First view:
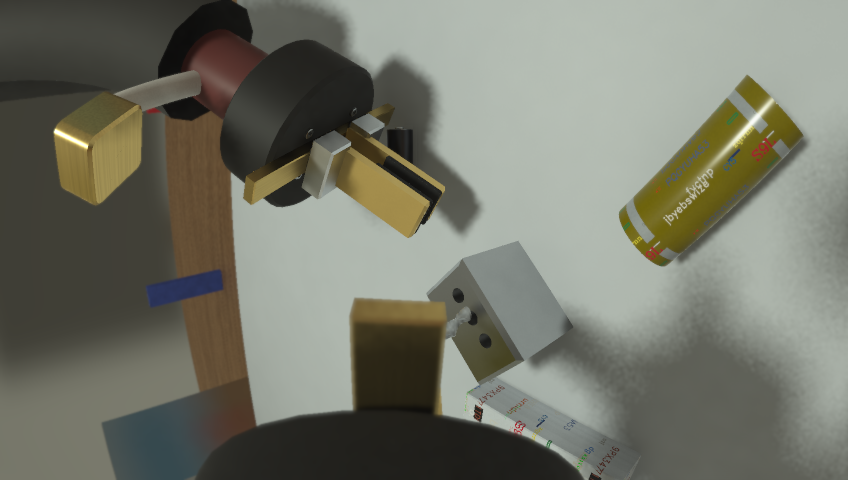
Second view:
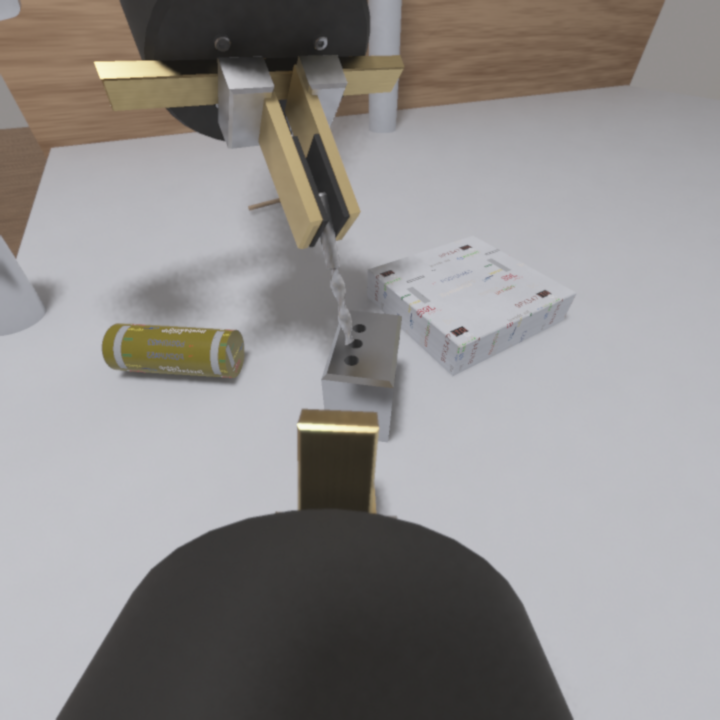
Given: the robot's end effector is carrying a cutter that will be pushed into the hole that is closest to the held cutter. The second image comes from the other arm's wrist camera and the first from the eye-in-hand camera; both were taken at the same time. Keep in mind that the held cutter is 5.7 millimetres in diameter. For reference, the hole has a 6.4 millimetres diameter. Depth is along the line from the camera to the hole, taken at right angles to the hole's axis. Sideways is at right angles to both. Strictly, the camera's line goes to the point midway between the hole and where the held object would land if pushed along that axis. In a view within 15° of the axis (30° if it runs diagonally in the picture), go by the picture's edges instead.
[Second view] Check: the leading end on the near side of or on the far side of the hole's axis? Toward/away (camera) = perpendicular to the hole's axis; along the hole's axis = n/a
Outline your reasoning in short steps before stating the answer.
The second view: leading end at (349, 341), hole at (355, 343)
The first view: leading end at (468, 312), hole at (471, 318)
Let g be the gap along the axis, d the offset away from the second view's camera, and s the offset to the right in the second view
s ≈ -2.8 mm
In the second view it looks 0.8 mm out along the axis: 0.74 g + 0.67 d + 0.01 s = 0.8
In the first view it looks -2.5 mm across the axis (down is positive): 0.94 d + 0.33 s = -2.5
Solving: g = 2.6 mm, d = -1.7 mm
Answer: Near side
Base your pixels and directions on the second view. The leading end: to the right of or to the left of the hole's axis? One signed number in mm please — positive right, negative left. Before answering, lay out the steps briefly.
Leading end at (349, 341), hole at (355, 343)
Gap along the axis ≈ 2.6 mm
Pushed straight in, it lands at (349, 346)
Its miss has a component of 6.4 px left
Scale that way ≈ 2.28 px/mm
Offset = 6.4 / 2.28 = 2.8 mm
Answer: -2.8
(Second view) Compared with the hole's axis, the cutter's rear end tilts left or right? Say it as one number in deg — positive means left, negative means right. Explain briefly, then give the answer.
Leading end at (349, 341)
30 mm back along its center line: (335, 274)
If it were straight, that would be at (347, 281)
The difference has a component of 13.1 px left
At about 2.61 px/mm, that's 13.1 / 2.61 = 5.0 mm
Its rear end leans asin(5.0 / 30) = 10° that way, so its leading end points right
Answer: 10
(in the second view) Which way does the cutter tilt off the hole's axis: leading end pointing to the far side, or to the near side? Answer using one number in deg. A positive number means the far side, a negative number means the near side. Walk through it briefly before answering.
If it were straight, the cutter would be seen about 48° from end-on
It's seen about 64° from end-on
Its rear end leans 64 - 48 = 16° to the far side, so its leading end points to the near side
Answer: -16
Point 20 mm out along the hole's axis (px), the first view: (435, 334)
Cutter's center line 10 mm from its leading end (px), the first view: (457, 323)
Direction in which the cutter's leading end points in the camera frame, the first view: [0.48, -0.24, 0.84]
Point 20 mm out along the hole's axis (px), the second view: (355, 306)
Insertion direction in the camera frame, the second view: [0.00, 0.71, 0.70]
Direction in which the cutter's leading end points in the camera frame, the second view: [0.17, 0.86, 0.48]
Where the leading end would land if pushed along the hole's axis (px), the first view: (472, 310)
